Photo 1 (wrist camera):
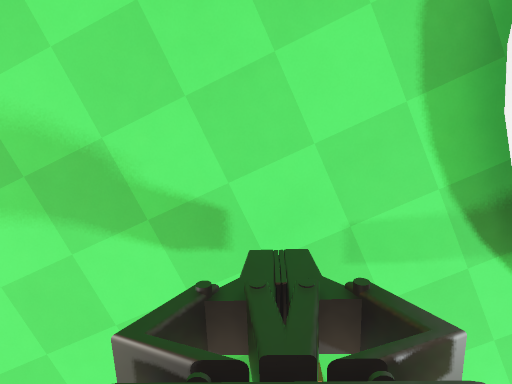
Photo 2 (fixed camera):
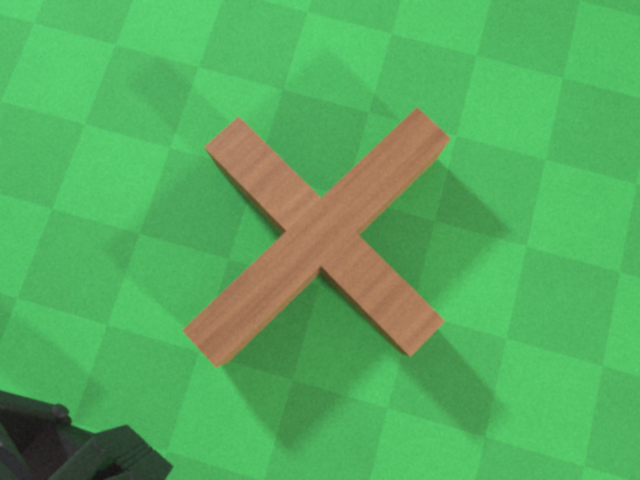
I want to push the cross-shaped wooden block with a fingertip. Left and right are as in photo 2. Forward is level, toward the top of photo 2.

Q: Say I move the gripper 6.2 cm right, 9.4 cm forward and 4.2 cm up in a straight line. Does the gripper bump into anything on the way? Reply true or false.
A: false
